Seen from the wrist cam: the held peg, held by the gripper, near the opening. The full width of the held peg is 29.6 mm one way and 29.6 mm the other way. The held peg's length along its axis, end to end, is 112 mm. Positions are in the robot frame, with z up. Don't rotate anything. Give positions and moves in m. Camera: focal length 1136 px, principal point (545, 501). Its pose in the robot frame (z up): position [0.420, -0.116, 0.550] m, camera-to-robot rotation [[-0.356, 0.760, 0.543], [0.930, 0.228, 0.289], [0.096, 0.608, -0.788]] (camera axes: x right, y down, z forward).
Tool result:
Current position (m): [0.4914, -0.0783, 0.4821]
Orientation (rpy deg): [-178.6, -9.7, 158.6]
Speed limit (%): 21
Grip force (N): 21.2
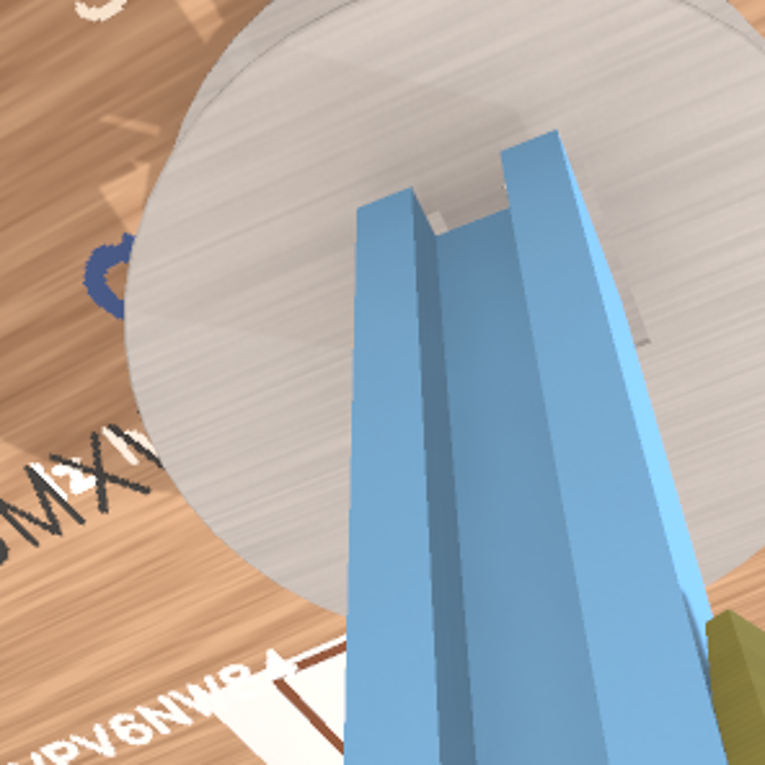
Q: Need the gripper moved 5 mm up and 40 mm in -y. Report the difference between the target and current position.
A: [0.0000, -0.0400, 0.0050]
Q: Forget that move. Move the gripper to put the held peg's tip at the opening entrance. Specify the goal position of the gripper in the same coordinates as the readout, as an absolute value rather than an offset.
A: [0.4970, -0.0732, 0.4804]
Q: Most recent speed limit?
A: 21%
